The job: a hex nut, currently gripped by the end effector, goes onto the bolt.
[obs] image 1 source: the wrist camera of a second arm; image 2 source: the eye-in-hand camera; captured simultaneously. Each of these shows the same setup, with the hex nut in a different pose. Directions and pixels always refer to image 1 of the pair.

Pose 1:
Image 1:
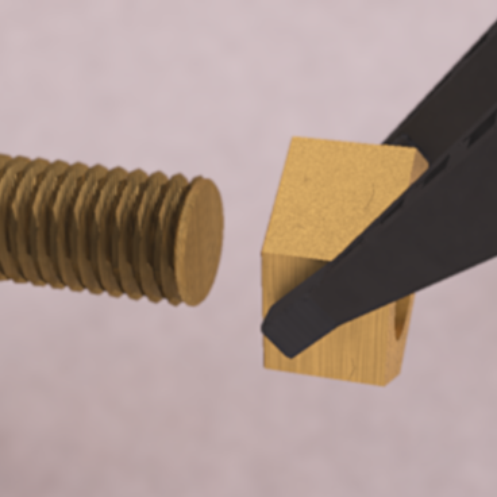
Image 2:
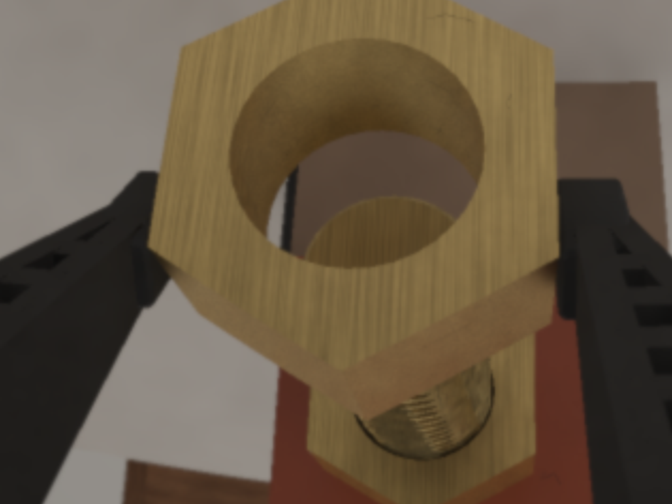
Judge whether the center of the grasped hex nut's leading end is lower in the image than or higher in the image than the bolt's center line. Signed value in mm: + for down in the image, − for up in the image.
0.0
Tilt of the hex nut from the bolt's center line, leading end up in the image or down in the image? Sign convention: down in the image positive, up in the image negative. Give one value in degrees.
0
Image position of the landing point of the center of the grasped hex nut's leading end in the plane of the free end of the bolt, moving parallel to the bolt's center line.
(205, 243)

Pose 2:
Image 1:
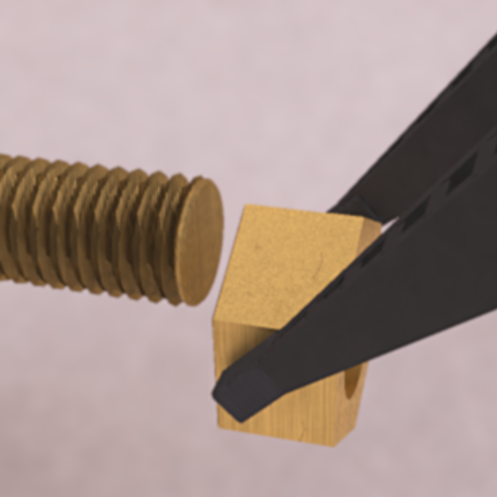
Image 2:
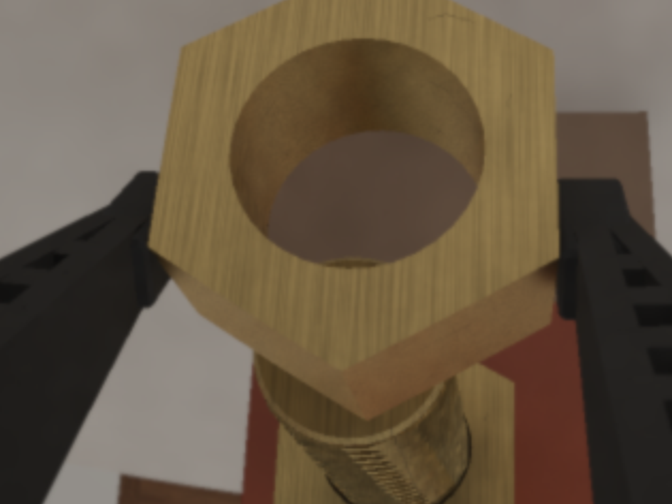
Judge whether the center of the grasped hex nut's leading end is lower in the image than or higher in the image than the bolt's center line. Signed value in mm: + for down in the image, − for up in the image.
+11.5
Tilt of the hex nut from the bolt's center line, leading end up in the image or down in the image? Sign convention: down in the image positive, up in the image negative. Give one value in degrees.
0
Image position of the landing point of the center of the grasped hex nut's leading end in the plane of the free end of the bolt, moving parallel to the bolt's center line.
(202, 307)

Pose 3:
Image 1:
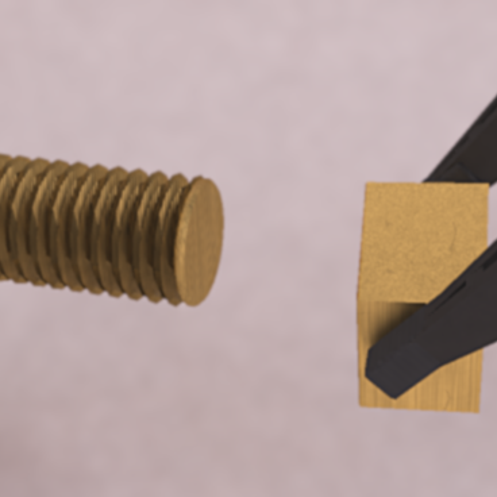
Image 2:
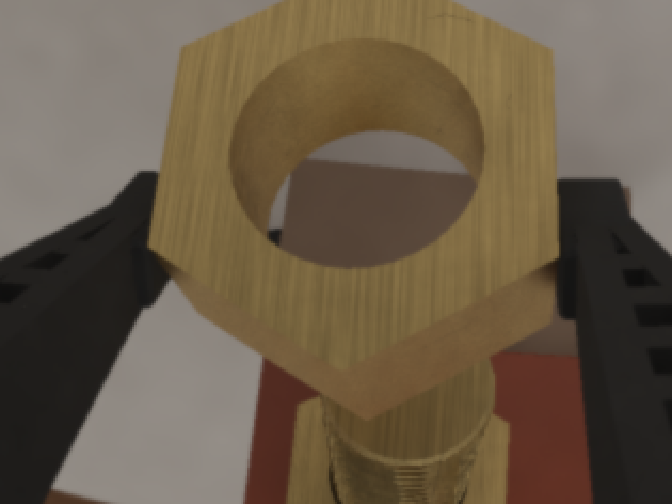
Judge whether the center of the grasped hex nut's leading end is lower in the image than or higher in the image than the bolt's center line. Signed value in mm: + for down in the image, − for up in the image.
+4.8
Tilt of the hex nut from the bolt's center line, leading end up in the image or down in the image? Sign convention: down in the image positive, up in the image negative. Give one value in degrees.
+6
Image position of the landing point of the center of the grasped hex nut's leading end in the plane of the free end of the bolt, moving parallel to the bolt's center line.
(216, 271)
